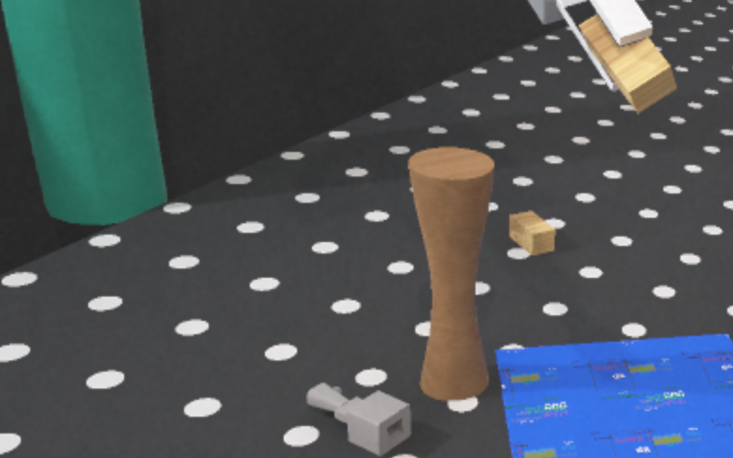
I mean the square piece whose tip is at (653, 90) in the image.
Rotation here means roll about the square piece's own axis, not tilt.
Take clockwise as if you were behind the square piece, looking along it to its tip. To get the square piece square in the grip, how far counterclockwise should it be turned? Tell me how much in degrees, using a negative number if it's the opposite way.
19

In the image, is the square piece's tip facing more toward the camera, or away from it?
toward

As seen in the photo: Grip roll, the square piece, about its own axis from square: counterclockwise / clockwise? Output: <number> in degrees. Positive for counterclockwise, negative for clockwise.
19

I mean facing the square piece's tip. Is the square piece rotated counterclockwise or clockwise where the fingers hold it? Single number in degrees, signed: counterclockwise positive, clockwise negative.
19
